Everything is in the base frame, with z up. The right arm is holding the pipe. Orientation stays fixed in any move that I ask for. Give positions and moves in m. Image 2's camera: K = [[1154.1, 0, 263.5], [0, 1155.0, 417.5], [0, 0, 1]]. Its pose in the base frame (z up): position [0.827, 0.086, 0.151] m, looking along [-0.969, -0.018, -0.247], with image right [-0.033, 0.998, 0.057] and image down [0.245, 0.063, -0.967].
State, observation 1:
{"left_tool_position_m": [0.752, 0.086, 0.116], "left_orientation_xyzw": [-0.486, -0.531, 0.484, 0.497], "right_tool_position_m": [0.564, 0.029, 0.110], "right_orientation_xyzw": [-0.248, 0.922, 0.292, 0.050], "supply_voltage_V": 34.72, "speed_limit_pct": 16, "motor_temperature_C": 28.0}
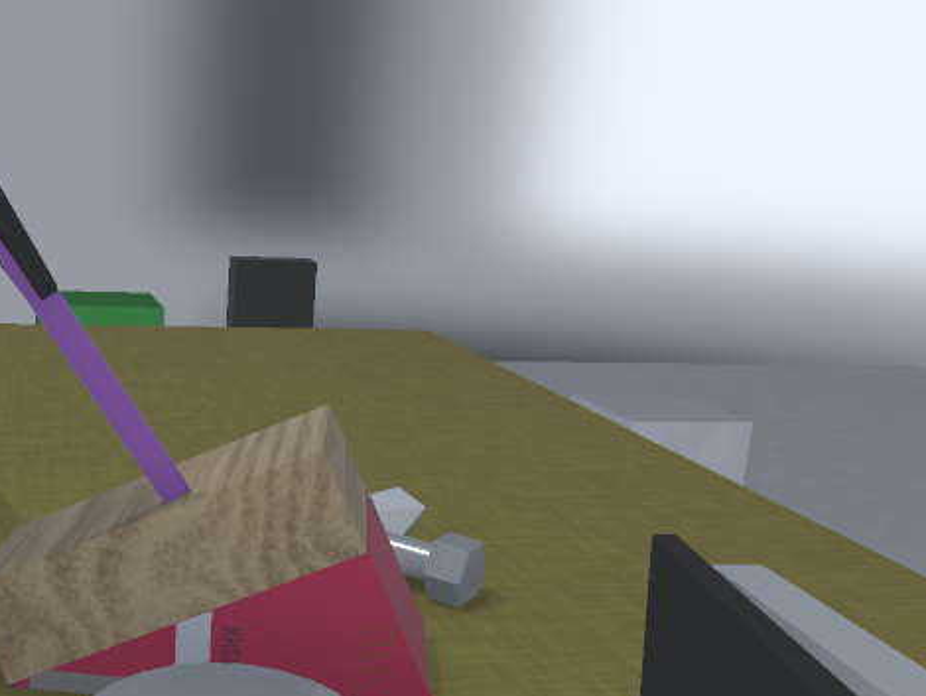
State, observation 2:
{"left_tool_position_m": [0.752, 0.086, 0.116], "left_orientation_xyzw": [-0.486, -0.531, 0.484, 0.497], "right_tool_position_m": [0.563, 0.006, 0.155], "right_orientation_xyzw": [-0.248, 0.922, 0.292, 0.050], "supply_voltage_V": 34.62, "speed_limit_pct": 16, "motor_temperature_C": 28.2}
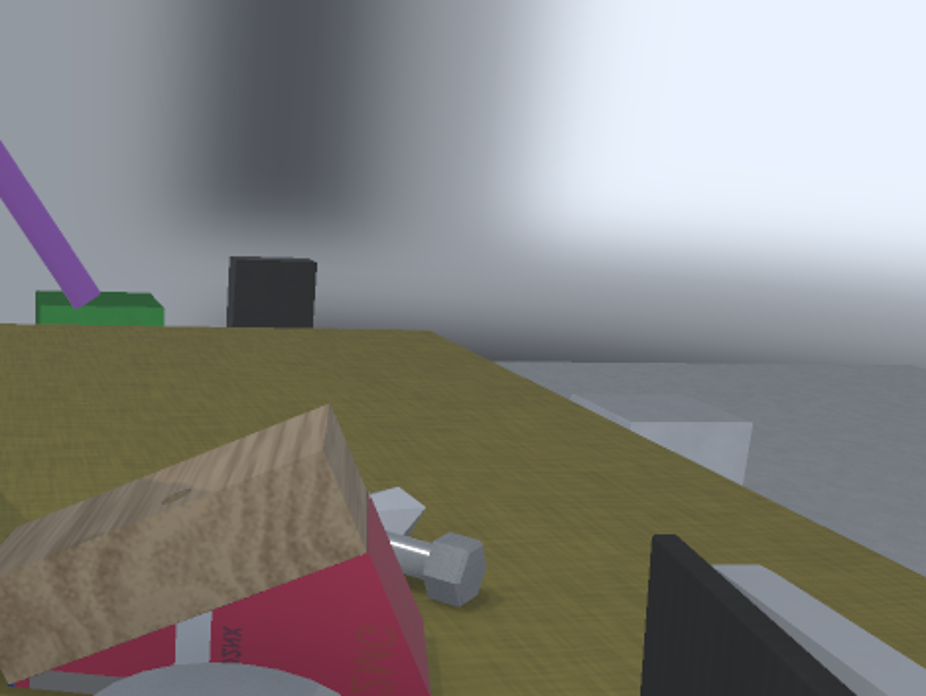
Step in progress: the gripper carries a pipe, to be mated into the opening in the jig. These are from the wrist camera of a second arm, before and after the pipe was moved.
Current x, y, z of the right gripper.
[0.563, 0.006, 0.155]

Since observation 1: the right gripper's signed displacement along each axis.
[-0.001, -0.023, 0.045]

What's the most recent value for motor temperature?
28.2 C
